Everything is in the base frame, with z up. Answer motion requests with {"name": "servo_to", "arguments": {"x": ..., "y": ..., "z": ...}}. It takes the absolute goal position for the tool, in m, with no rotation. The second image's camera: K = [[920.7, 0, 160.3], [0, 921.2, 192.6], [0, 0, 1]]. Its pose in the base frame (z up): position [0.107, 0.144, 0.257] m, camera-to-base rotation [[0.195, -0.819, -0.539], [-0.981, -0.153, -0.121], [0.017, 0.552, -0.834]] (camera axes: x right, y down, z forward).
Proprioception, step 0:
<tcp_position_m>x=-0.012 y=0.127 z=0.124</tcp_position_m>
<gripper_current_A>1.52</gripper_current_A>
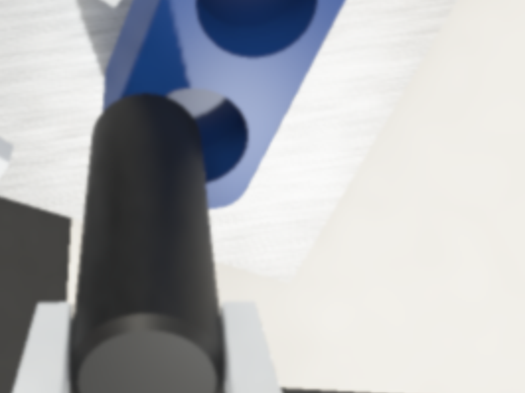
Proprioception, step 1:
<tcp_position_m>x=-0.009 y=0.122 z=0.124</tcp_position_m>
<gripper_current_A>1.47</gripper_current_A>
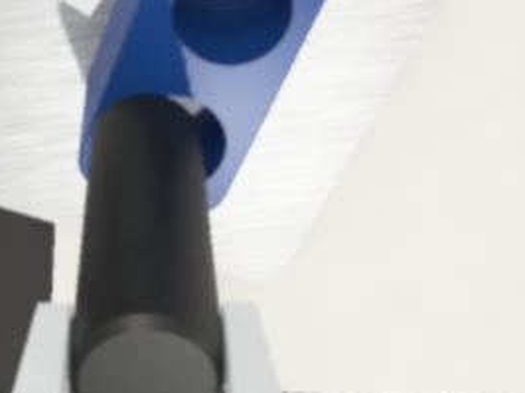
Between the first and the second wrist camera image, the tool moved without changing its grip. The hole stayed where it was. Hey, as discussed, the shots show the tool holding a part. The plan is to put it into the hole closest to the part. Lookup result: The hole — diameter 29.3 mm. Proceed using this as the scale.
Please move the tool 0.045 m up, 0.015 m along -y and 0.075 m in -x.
{"name": "servo_to", "arguments": {"x": -0.084, "y": 0.107, "z": 0.169}}

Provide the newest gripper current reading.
1.47 A
